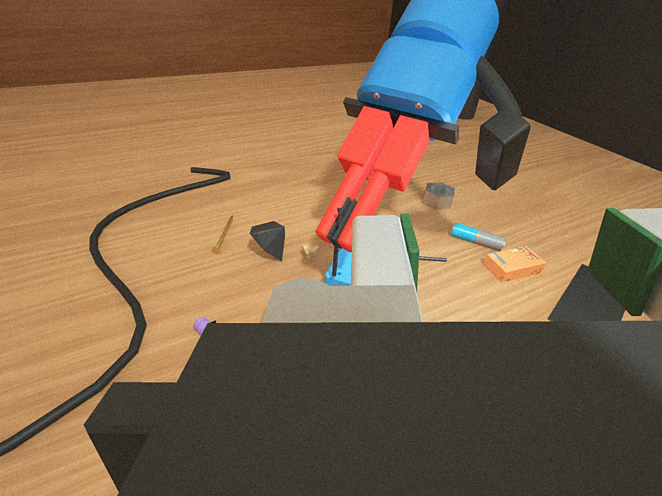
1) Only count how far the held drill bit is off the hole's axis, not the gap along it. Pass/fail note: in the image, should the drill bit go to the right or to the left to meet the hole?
To the right
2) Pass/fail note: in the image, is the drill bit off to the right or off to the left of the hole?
Off to the left
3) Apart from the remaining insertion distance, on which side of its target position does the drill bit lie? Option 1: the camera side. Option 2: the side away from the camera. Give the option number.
1
